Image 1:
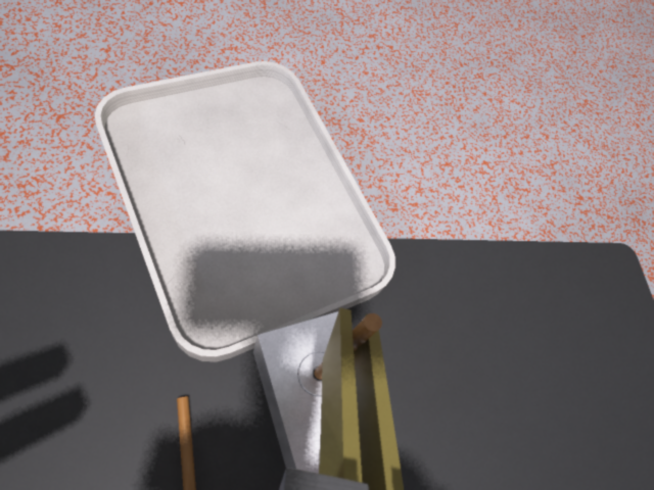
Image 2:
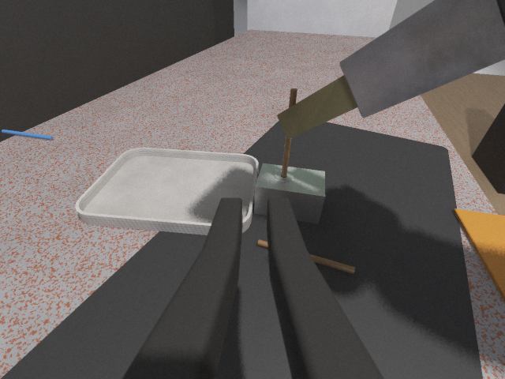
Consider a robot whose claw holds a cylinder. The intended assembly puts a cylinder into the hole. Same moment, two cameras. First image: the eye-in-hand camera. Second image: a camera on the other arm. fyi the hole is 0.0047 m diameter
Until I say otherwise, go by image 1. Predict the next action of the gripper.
It's lined up and straight, so guide it straight in.
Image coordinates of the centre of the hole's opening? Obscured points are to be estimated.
(319, 373)
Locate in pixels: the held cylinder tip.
(320, 373)
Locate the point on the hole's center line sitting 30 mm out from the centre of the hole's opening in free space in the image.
(337, 356)
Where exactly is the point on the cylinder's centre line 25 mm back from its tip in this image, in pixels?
(334, 359)
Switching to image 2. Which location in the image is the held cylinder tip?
(284, 175)
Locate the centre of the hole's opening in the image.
(284, 175)
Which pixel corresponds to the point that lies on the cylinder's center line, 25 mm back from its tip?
(287, 148)
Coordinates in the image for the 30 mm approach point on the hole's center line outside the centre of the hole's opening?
(287, 142)
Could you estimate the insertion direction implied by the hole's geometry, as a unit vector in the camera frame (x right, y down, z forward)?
[-0.02, 0.78, 0.62]
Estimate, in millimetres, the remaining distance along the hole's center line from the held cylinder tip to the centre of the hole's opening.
0.2 mm
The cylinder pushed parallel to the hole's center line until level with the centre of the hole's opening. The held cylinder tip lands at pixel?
(284, 175)
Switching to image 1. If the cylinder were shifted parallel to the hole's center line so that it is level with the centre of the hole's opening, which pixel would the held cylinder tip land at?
(320, 373)
